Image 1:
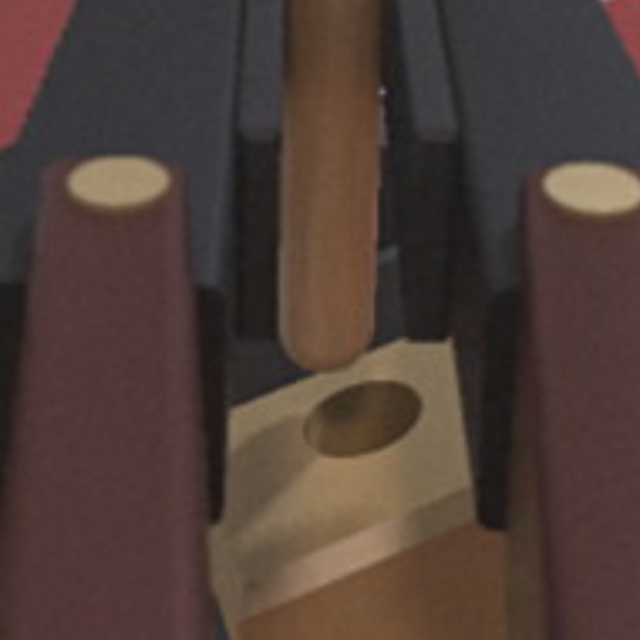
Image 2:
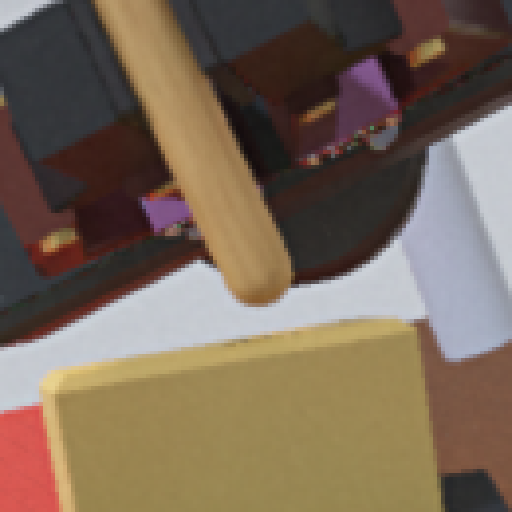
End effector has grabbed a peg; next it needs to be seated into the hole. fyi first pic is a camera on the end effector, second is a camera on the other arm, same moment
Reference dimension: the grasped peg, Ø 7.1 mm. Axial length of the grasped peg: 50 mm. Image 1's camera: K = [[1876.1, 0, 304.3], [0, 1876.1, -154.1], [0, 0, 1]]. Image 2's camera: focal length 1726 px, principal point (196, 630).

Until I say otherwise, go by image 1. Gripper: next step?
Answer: Swing the peg's tail end 16° left and 3° farther from the camera, pivoting on its tip. Move the peg 1.5 mm right and 3.1 mm closer to the camera. Then push it straight in.
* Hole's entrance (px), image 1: (362, 417)
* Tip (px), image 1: (325, 364)
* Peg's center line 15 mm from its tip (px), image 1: (329, 186)
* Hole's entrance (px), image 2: (261, 337)
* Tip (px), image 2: (272, 304)
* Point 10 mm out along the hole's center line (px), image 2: (246, 241)
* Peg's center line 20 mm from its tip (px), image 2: (188, 122)
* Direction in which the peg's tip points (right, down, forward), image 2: [0.43, 0.89, 0.13]
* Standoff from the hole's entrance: 3.3 mm
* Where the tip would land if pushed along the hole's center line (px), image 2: (277, 336)
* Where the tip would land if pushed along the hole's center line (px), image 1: (336, 401)
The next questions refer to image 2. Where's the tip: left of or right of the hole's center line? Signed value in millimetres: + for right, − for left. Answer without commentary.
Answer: +1.6
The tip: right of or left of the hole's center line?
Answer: Right
